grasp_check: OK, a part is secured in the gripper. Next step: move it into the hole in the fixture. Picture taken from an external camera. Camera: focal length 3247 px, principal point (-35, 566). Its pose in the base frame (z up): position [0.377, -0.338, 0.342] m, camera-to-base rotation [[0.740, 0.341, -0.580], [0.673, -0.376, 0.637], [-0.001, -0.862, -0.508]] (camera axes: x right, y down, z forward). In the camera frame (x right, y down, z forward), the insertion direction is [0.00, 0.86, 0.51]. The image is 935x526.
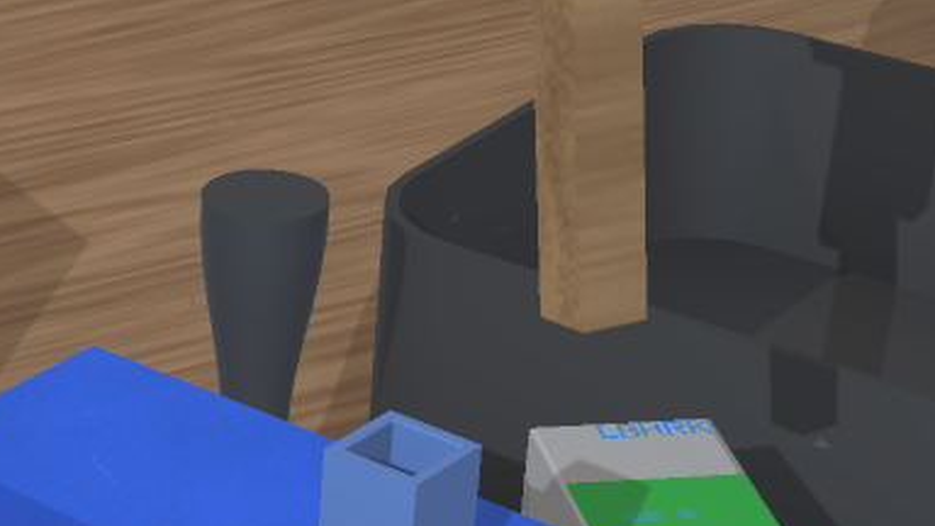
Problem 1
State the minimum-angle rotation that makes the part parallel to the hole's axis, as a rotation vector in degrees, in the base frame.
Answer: [4, 11, 0]

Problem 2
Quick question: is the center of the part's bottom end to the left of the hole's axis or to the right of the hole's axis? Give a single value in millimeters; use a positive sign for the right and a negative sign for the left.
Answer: 18.6

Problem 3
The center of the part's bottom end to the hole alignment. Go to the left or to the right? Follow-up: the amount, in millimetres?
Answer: left, 18.6 mm

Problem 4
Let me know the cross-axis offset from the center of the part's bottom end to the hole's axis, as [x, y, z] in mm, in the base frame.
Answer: [-9.4, -20.1, 0.0]

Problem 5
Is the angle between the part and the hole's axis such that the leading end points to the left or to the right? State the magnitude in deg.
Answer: right, 7°

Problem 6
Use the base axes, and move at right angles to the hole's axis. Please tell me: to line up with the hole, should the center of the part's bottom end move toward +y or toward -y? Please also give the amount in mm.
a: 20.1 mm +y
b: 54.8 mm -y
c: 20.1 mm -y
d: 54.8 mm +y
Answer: c

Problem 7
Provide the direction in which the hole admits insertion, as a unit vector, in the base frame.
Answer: [0.00, 0.00, -1.00]

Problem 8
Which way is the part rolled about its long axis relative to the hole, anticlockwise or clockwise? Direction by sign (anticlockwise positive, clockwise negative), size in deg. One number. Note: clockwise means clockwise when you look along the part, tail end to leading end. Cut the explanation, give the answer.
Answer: -23

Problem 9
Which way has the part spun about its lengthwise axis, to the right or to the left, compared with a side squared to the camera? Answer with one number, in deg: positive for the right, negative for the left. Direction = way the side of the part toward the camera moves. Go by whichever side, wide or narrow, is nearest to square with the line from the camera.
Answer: 34

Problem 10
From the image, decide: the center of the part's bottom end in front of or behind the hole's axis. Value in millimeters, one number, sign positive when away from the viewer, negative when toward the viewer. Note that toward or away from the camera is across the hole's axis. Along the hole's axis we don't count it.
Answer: 12.1

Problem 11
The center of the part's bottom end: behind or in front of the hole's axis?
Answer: behind

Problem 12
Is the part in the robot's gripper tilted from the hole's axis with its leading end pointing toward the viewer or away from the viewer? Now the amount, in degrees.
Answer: toward, 9°

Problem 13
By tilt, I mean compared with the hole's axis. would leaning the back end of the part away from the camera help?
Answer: no
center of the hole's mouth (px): (403, 447)
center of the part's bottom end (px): (593, 320)
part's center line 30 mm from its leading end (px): (587, 40)
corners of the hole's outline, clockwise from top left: (344, 448), (393, 419), (461, 445), (412, 475)
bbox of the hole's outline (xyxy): [344, 419, 461, 475]

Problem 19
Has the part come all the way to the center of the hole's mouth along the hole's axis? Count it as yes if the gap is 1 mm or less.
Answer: no
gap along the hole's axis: 10.7 mm
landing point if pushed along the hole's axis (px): (583, 409)
